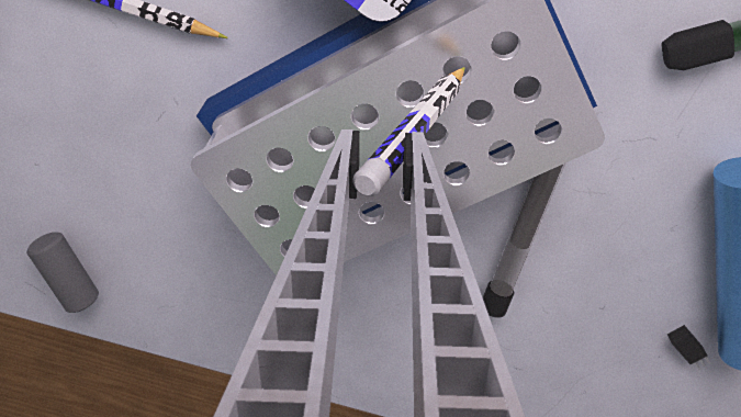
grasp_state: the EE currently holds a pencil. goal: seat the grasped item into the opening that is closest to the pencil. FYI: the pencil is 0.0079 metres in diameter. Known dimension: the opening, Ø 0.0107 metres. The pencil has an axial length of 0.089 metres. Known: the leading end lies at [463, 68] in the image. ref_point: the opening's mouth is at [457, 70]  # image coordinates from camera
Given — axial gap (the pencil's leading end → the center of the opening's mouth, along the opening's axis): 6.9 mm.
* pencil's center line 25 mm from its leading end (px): [442, 93]
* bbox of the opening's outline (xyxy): [443, 56, 471, 83]
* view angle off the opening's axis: 22°
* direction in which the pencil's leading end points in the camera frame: [0.38, -0.45, 0.80]
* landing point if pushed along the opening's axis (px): [462, 61]
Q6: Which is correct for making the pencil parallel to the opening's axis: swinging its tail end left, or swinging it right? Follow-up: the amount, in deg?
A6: 21° right
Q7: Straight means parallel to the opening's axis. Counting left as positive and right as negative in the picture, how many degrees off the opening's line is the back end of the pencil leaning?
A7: 21°
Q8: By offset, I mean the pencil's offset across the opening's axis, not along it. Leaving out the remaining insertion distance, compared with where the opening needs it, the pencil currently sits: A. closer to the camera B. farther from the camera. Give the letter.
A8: A
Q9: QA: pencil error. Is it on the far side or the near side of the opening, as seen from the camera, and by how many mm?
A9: Near side, 3 mm
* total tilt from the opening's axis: 22°
